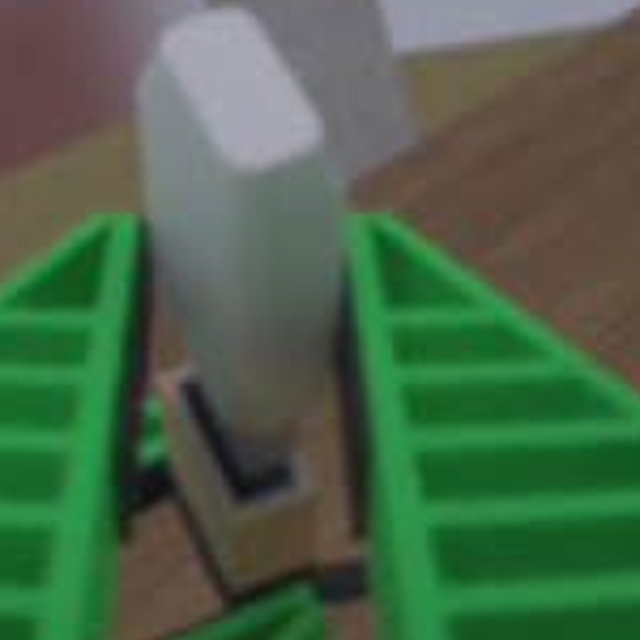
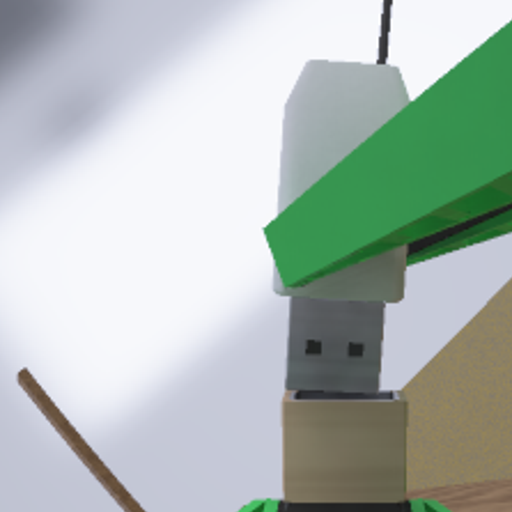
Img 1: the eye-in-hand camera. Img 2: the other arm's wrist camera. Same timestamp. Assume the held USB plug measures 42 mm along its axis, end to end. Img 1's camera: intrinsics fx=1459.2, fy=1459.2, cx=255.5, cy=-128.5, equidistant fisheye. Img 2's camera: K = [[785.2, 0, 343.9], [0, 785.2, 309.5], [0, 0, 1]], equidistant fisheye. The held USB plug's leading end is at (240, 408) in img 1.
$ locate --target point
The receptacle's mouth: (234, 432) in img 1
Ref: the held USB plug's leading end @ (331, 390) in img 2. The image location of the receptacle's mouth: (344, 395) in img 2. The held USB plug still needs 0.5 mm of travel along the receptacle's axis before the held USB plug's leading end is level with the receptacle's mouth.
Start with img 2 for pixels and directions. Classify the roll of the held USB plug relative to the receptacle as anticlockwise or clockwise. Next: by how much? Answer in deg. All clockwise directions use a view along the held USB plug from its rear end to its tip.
2 degrees anticlockwise
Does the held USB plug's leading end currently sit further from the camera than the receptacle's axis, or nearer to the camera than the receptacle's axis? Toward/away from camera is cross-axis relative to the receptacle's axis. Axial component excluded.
Further
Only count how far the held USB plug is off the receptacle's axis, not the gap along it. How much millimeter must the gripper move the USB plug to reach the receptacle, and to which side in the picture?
1.6 mm to the right
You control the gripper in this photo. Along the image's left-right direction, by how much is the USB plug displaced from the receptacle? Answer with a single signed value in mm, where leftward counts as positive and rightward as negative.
+1.6 mm
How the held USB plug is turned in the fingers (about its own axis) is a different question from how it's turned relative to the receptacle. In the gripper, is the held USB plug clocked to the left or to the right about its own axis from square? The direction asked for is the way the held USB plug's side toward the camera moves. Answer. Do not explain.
Right
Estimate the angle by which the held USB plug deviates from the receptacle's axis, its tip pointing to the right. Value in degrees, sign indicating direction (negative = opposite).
-4
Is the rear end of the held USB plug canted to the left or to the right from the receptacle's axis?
Right
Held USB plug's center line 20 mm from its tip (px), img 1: (239, 280)
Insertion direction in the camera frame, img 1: [0.02, 0.78, 0.63]
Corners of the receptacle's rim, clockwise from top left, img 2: (295, 391), (392, 391), (395, 399), (293, 399)
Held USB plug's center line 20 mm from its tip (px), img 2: (341, 234)
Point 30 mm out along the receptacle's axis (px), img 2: (344, 159)
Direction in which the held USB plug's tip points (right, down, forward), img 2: [-0.06, 0.99, 0.08]
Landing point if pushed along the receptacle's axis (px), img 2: (331, 393)
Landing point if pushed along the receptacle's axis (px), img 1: (240, 411)
